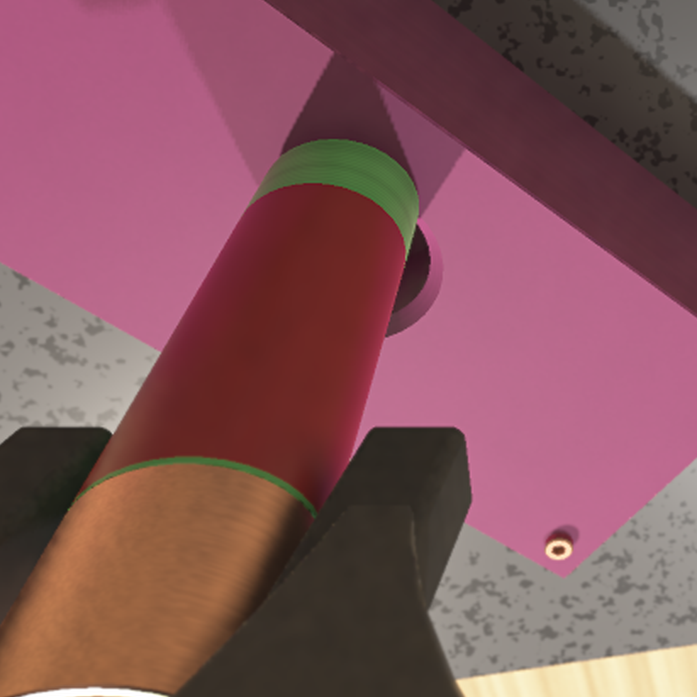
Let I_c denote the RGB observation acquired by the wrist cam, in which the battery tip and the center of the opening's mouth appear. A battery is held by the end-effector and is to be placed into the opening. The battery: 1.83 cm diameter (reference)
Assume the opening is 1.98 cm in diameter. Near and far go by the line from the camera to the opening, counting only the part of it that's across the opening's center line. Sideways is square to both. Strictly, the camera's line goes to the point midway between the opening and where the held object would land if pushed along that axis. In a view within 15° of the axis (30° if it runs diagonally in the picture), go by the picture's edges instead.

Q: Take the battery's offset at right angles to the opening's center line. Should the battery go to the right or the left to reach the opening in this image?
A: The right

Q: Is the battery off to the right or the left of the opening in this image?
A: The left

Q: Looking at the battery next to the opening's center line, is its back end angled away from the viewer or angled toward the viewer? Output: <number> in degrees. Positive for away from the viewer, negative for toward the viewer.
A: +2.7

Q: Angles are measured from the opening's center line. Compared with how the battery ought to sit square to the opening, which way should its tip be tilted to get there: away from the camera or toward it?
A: Away from the camera

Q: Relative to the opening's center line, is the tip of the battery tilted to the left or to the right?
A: left

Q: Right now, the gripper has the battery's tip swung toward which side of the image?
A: Left

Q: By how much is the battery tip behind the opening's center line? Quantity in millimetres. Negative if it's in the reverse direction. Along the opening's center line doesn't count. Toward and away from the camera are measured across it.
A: -9

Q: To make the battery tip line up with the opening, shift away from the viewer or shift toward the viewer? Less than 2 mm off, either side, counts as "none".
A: away
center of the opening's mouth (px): (347, 265)
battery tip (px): (342, 202)
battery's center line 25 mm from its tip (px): (284, 338)
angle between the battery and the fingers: 13.2°
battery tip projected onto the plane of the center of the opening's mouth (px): (344, 198)
